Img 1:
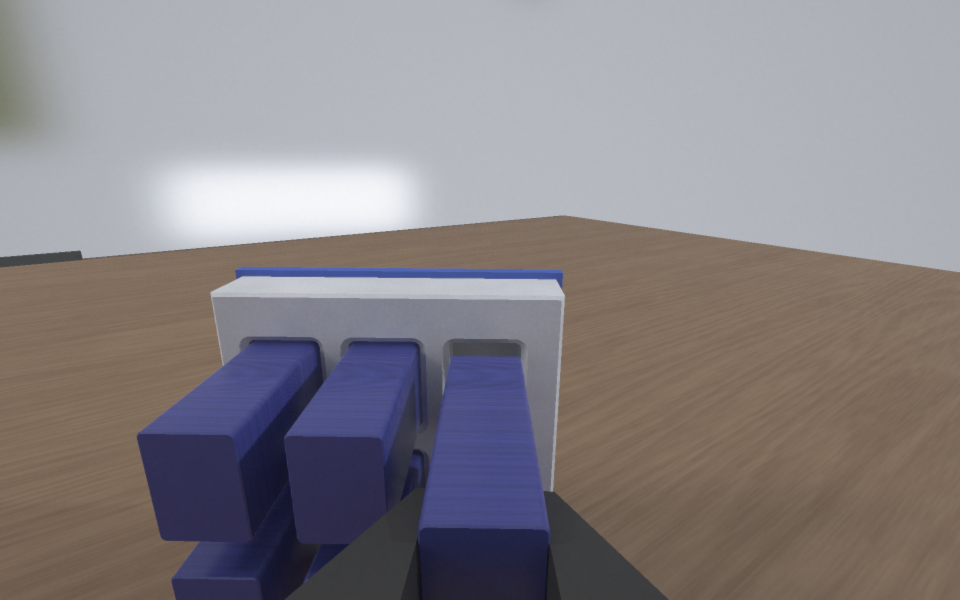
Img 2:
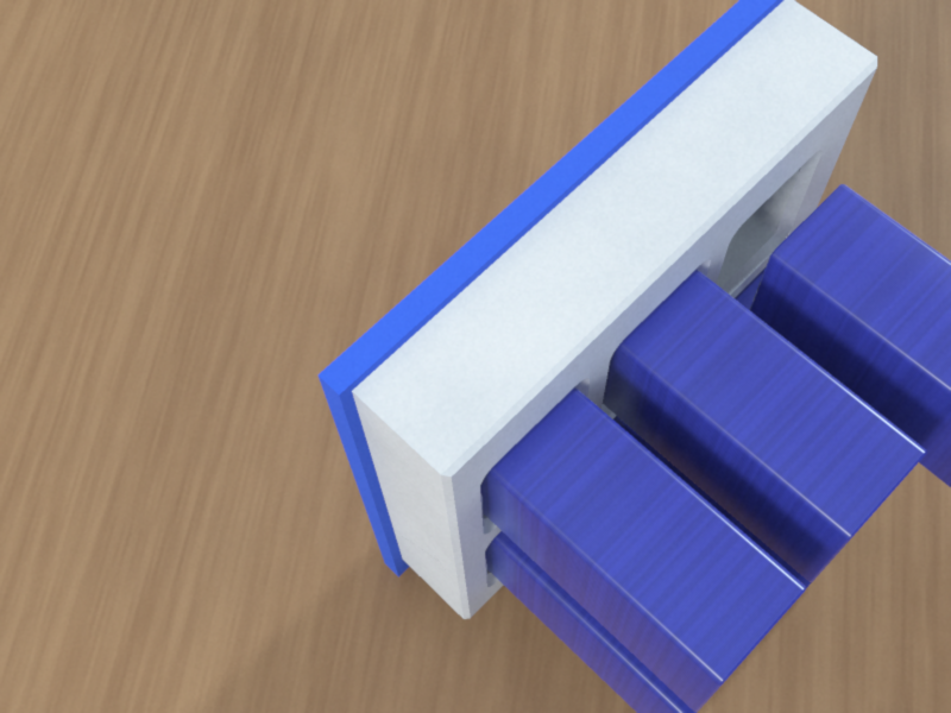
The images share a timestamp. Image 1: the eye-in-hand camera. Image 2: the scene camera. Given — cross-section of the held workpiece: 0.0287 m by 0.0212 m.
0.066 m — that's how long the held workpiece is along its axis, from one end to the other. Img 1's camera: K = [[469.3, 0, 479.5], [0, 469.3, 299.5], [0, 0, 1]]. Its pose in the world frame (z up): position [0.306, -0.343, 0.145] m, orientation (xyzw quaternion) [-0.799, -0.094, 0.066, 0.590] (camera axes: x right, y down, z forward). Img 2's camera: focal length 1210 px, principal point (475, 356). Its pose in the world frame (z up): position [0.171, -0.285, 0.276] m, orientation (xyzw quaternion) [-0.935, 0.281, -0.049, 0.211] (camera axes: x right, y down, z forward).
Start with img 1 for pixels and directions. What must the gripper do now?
It's lined up and straight, so push it straight in.
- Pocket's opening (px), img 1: (484, 389)
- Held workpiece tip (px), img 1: (485, 399)
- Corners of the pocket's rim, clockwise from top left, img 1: (448, 344), (521, 345), (518, 431), (449, 430)
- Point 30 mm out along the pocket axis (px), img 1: (483, 445)
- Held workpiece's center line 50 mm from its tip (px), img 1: (484, 523)
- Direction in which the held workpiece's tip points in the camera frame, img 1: [0.02, -0.29, 0.96]
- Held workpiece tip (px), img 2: (790, 256)
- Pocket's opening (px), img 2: (762, 236)
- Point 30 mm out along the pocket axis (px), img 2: (891, 334)
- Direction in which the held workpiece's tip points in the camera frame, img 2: [-0.71, -0.63, 0.31]
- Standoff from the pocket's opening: 6.7 mm
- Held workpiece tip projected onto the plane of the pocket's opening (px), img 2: (763, 235)
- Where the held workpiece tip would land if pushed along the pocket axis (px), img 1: (485, 389)
